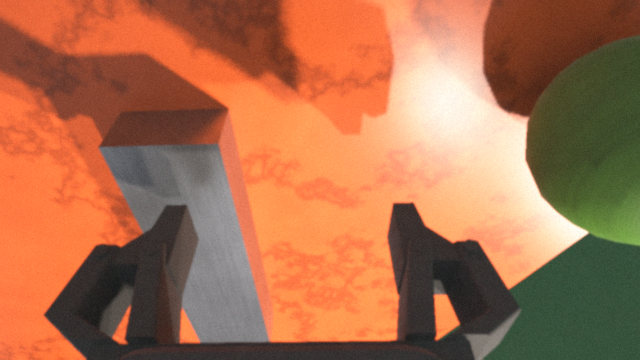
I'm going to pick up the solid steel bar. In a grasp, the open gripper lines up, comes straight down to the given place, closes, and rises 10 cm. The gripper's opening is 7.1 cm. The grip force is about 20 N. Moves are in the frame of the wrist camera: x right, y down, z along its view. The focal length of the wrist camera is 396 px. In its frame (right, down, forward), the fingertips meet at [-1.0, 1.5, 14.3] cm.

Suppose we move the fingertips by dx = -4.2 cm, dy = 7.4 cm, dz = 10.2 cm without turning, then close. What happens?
It swings in the fingers, since they grip too far from its center of mass.

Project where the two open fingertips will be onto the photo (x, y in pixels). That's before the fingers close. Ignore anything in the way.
[178, 324] and [293, 322]

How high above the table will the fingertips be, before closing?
1.2 cm

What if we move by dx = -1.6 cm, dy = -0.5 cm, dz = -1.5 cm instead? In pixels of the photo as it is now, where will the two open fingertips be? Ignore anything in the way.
[129, 211] and [348, 208]

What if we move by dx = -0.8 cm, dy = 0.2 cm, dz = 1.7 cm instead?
[188, 222] and [363, 221]

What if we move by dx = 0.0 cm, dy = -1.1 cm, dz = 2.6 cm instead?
[213, 190] and [378, 188]

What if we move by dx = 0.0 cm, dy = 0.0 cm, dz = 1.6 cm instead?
[205, 219] and [381, 217]
